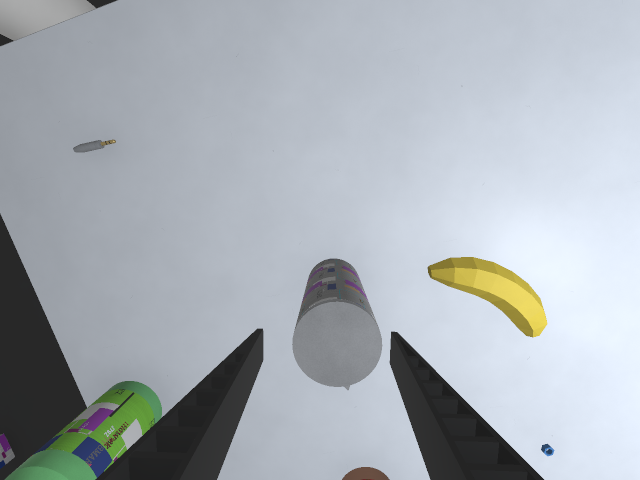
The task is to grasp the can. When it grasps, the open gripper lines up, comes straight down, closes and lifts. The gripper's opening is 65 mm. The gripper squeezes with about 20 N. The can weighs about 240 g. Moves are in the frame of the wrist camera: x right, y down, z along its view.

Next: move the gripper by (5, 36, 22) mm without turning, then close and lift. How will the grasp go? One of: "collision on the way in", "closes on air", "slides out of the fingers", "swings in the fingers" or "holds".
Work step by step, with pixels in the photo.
Open fingertips: (279, 393) and (390, 397)
Their height above the table: 139 mm
Way in: clear.
Between the pads: nothing. They close 5 mm short of it.
Answer: closes on air

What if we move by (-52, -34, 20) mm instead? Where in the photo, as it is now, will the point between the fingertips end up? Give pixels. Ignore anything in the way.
(235, 275)

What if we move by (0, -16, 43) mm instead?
(325, 299)
